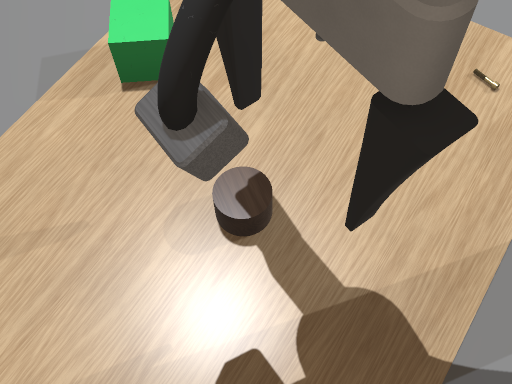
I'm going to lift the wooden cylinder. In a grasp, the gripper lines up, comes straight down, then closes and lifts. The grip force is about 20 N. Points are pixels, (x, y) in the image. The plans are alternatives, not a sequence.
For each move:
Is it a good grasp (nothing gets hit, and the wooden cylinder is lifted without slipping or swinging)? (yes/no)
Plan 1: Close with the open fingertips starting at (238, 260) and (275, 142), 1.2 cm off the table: yes
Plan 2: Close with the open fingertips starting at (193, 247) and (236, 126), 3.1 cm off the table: no
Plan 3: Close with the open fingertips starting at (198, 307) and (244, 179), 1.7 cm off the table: no
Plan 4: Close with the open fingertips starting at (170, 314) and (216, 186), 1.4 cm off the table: no
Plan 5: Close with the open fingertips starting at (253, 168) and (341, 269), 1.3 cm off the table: no
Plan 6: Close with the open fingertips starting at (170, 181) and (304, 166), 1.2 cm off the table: no
